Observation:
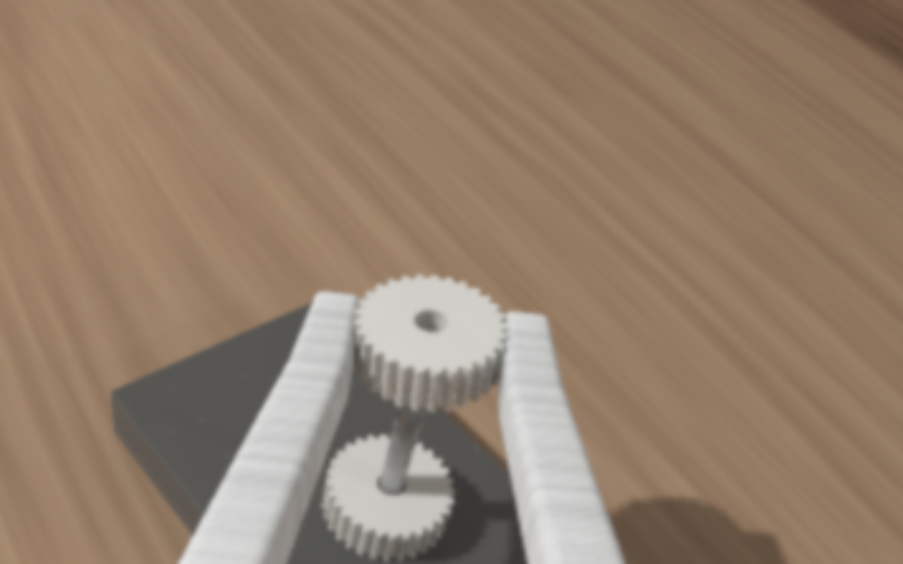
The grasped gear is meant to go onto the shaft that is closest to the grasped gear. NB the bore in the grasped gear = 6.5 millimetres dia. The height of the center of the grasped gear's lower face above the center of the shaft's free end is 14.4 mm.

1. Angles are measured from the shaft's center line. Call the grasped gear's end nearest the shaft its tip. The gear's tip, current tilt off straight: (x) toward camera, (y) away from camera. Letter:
x

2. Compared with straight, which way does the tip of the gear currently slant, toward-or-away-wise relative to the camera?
Toward the camera

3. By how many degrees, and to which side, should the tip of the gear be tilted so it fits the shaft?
6° to the left

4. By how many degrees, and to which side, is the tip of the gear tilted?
6° to the right
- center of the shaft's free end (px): (411, 409)
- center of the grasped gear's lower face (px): (427, 359)
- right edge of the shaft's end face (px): (424, 412)
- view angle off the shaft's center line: 43°
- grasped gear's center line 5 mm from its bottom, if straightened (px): (432, 340)
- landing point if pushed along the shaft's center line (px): (413, 409)
